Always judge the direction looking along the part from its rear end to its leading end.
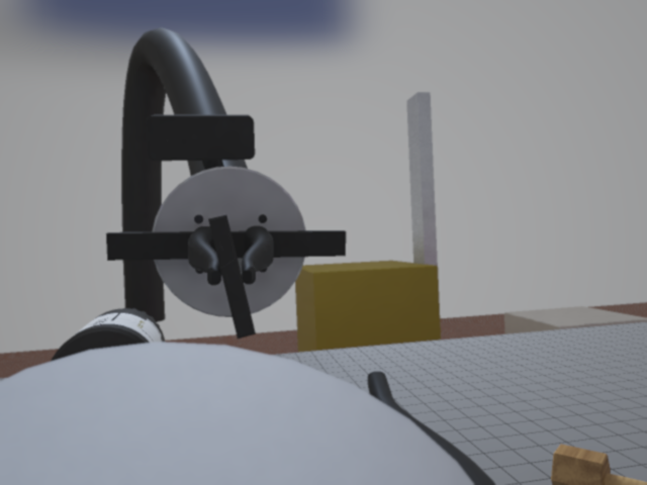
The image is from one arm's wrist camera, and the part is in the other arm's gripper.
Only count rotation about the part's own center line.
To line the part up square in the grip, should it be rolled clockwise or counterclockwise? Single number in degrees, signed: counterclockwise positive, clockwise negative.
13
